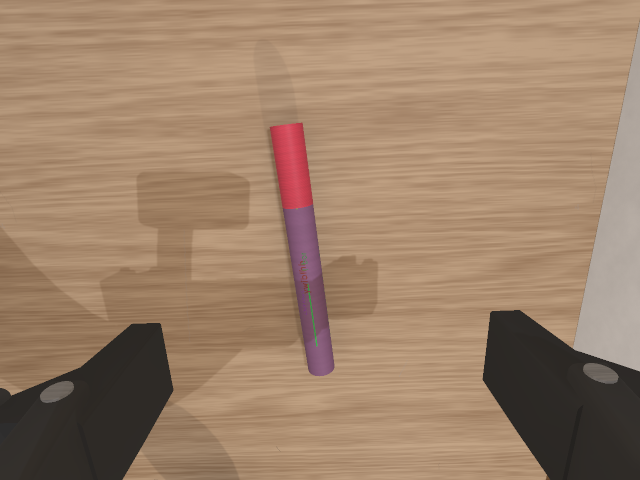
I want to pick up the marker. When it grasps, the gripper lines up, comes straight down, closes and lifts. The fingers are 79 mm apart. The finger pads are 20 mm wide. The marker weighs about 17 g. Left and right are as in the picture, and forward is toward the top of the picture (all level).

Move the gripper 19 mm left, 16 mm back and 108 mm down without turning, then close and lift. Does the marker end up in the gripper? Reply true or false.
true

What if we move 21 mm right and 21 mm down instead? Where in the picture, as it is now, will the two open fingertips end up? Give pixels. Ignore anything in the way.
[265, 314] and [525, 305]

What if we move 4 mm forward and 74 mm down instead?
[233, 247] and [412, 240]
